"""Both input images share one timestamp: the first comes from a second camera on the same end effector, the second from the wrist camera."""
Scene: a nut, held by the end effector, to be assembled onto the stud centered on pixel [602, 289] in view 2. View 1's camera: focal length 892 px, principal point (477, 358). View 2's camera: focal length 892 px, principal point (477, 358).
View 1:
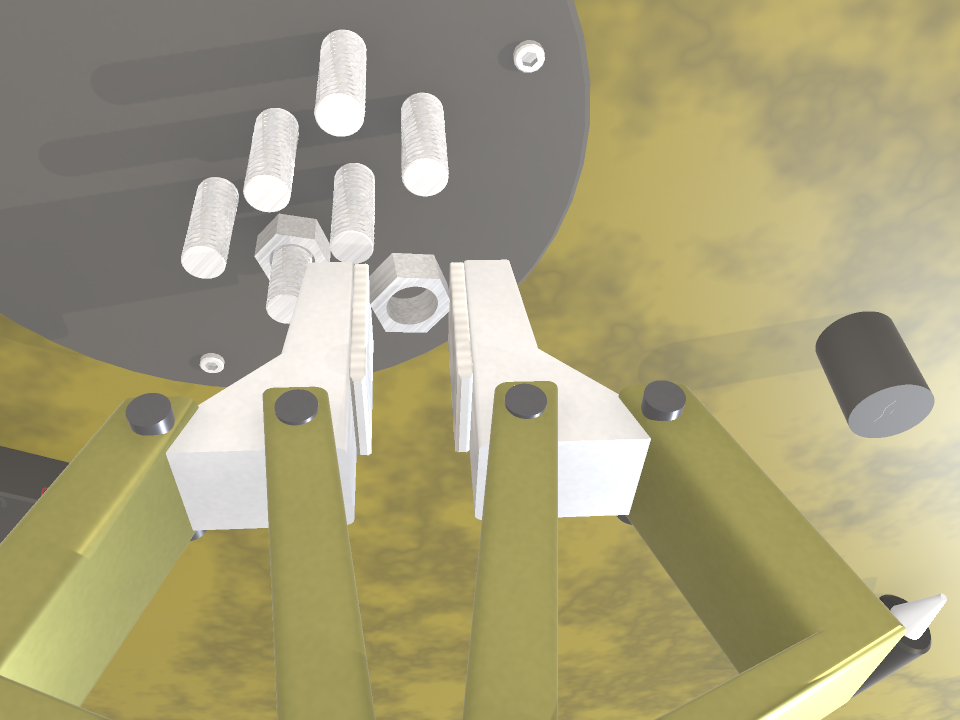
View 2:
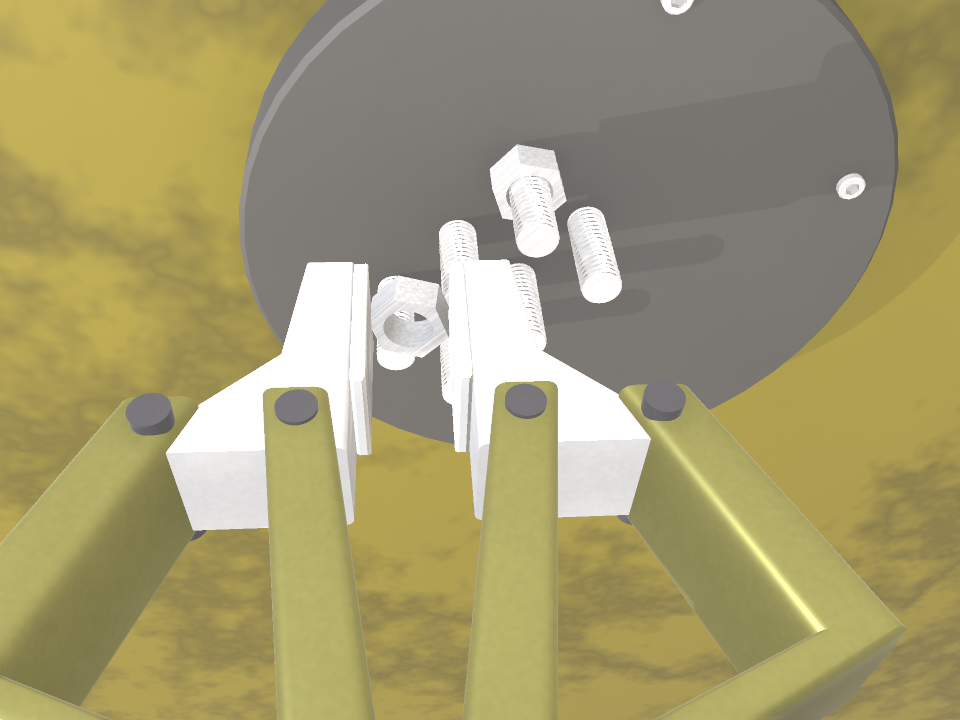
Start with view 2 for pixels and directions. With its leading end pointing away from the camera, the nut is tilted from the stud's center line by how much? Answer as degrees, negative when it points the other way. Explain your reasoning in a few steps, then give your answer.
Leading end at (412, 303)
10 mm back along its center line: (404, 356)
If it were straight, that would be at (414, 356)
The difference has a component of 1.4 px toward the camera
At about 5.37 px/mm, that's 1.4 / 5.37 = 0.3 mm
Its tail end leans asin(0.3 / 10) = 2° that way, so its leading end points away from the camera
Final answer: 2
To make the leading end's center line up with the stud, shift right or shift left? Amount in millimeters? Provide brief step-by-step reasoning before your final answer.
Leading end at (412, 303), stud at (602, 289)
Gap along the axis ≈ 3.1 mm
Pushed straight on, it lands at (412, 288)
Its miss has a component of 187.9 px left
Scale that way ≈ 7.08 px/mm
Offset = 187.9 / 7.08 = 26.5 mm
Final answer: Right, 26.5 mm
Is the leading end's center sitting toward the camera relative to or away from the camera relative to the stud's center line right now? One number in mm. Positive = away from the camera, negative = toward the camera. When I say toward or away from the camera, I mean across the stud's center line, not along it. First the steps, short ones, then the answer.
View 2: leading end at (412, 303), stud at (602, 289)
View 1: leading end at (406, 280), stud at (203, 263)
Let g be the gap along the axis, d the offset away from view 2's camera, and s the offset to the right in view 2
s ≈ -26.6 mm
In view 2 it looks -4.3 mm out along the axis: 0.69 g + 0.71 d + 0.11 s = -4.3
In view 1 it looks -3.9 mm out along the axis: 0.67 g - 0.65 d + 0.35 s = -3.9
Solving: g = 3.2 mm, d = -5.0 mm
Final answer: -5.0
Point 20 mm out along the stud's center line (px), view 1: (179, 374)
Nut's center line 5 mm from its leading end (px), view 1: (412, 305)
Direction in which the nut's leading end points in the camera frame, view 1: [-0.20, -0.72, 0.66]
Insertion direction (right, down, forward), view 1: [-0.07, -0.73, 0.68]
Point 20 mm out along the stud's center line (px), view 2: (627, 395)
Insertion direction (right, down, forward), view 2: [-0.07, -0.73, 0.68]
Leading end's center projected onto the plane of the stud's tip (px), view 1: (406, 264)
